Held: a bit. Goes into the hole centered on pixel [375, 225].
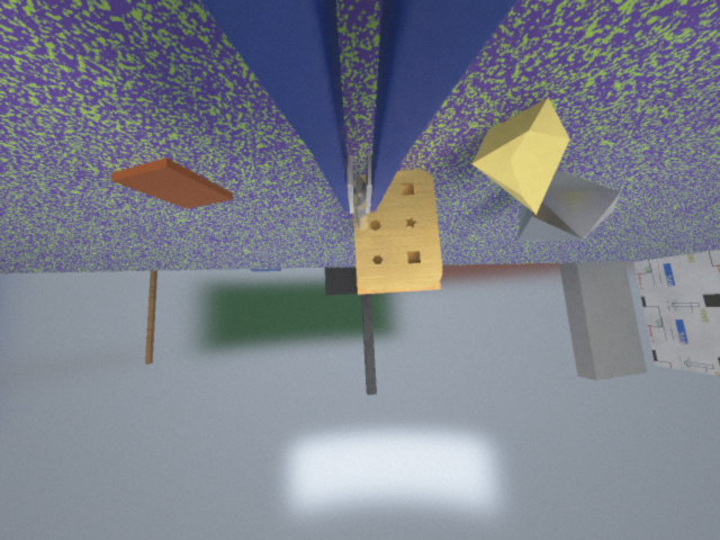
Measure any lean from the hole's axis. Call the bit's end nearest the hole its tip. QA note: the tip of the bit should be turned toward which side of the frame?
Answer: Right
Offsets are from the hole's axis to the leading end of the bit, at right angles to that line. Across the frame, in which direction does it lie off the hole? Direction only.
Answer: left
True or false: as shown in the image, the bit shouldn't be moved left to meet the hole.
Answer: True
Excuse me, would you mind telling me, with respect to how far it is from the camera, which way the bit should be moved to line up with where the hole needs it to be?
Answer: Farther from the camera
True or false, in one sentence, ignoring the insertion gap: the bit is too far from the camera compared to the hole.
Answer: False, it is not too far from the camera.
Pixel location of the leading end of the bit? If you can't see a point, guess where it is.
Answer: [362, 225]
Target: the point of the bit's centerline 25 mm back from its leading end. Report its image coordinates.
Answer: [361, 214]
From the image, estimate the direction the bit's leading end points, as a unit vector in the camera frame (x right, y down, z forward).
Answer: [0.03, 0.14, 0.99]
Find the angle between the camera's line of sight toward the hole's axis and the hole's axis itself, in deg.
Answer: 18
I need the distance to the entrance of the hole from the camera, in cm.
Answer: 20.8 cm
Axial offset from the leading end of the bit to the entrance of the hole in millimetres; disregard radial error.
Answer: Unclear at this size: about 2 to 24 mm. A closer look would settle it.
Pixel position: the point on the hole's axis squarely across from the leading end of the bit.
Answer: [375, 221]
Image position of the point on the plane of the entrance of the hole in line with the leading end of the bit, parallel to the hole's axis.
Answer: [363, 229]
